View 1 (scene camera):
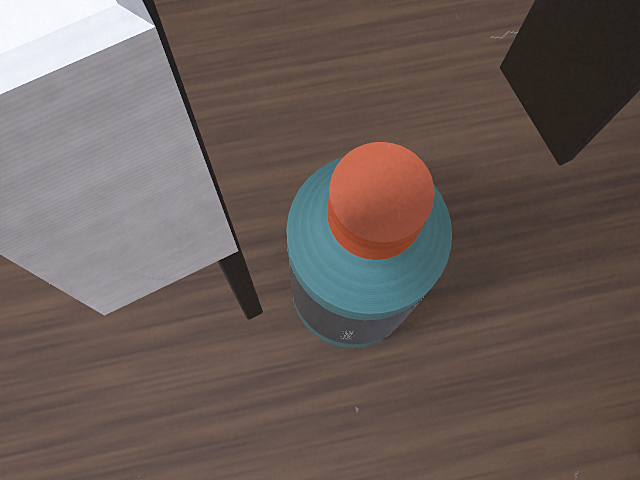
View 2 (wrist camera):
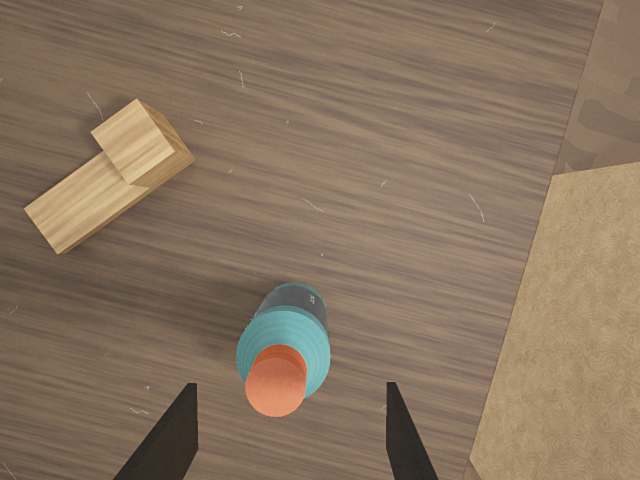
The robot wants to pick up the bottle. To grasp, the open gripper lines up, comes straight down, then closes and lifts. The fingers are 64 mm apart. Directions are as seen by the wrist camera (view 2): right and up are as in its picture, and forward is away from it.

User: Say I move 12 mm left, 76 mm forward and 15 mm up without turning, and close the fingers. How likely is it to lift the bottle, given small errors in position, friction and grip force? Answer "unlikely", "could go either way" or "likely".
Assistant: unlikely

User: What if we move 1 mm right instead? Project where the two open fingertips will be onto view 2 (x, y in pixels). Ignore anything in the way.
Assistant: (199, 416) and (388, 415)

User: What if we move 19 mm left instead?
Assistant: (142, 416) and (331, 415)

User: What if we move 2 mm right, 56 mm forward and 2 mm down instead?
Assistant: (236, 373) and (372, 372)

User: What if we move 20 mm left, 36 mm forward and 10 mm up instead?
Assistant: (175, 359) and (326, 358)
